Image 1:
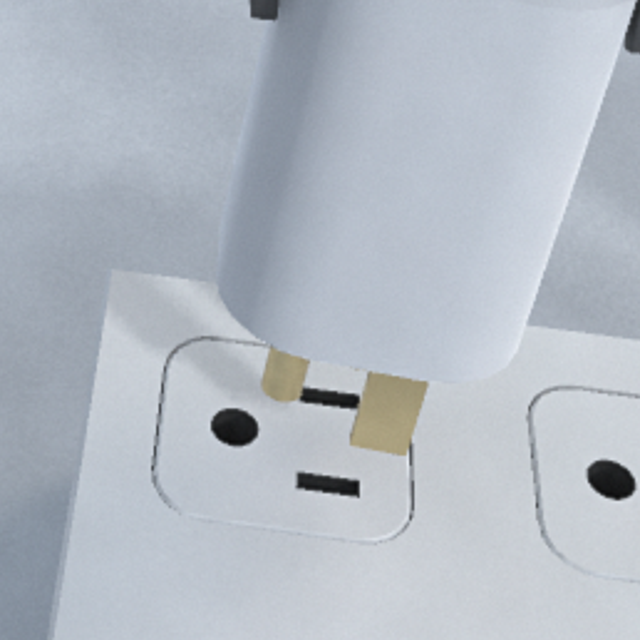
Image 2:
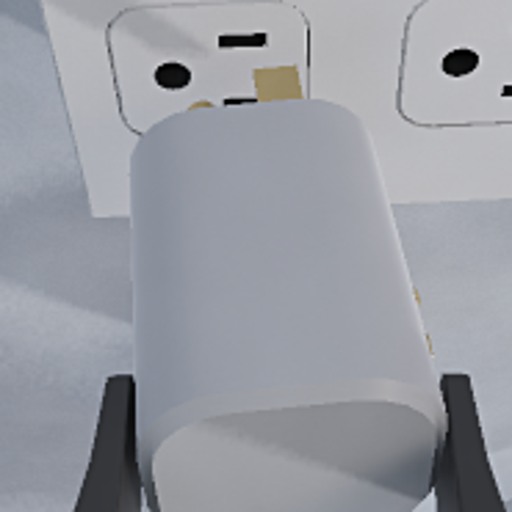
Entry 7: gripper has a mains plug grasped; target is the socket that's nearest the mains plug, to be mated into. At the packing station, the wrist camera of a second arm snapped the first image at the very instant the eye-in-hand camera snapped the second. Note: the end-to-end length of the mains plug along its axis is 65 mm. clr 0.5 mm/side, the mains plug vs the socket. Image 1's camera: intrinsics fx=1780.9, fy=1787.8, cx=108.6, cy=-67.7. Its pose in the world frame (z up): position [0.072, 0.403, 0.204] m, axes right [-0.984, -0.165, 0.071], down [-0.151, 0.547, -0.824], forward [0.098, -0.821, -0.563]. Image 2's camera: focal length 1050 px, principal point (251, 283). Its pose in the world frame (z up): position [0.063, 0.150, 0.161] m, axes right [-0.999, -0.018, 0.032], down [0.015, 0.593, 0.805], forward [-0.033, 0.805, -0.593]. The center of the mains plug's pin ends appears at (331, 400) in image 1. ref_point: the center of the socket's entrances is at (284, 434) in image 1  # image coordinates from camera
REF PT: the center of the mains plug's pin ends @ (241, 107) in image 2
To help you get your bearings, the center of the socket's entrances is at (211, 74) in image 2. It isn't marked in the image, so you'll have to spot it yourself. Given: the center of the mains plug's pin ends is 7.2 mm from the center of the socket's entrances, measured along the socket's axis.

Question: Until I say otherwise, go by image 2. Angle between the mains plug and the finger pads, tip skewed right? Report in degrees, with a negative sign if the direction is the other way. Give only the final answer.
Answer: -6.4
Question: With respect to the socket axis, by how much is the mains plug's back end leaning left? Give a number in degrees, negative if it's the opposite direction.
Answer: -3.7
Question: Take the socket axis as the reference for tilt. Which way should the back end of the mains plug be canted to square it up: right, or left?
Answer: It should be canted left.
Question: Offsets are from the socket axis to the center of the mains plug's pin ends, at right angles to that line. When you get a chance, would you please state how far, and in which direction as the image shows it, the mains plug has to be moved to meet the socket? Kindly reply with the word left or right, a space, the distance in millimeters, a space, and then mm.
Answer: left 4.4 mm
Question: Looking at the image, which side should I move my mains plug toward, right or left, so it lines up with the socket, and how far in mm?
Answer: Left, 4.4 mm
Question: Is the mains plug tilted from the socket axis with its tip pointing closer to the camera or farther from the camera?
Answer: Farther
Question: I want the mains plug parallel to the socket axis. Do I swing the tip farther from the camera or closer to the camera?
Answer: Closer
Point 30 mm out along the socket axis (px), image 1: (319, 247)
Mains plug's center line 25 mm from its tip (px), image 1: (379, 227)
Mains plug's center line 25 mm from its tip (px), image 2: (258, 224)
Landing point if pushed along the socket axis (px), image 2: (240, 74)
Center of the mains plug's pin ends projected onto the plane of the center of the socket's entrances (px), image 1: (322, 441)
